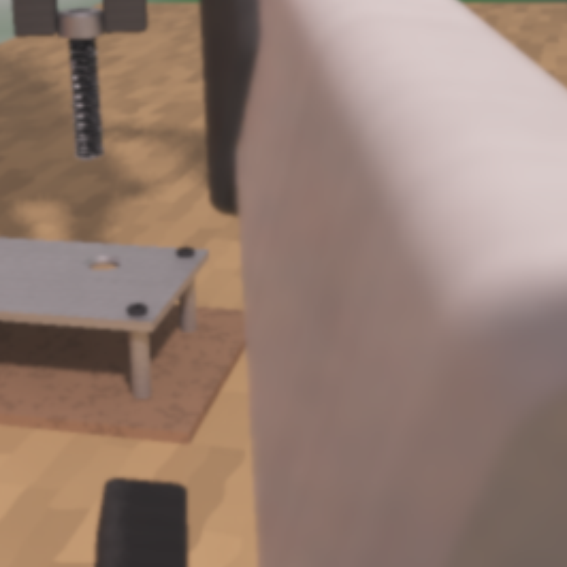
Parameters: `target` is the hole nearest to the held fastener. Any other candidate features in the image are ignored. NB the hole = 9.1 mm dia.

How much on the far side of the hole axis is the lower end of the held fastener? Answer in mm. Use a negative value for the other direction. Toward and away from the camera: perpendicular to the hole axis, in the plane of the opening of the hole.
-2
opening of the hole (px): (103, 262)
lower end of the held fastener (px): (89, 156)
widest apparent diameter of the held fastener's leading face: 28 px
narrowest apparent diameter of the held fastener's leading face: 7 px
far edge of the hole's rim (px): (103, 257)
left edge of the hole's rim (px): (87, 263)
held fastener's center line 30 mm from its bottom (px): (82, 44)
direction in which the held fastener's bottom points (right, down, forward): [0.04, 0.93, 0.35]
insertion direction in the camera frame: [0.04, 0.93, 0.35]
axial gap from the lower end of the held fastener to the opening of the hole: 31 mm
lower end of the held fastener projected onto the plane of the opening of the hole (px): (97, 265)
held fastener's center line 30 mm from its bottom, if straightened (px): (82, 44)
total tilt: 0°
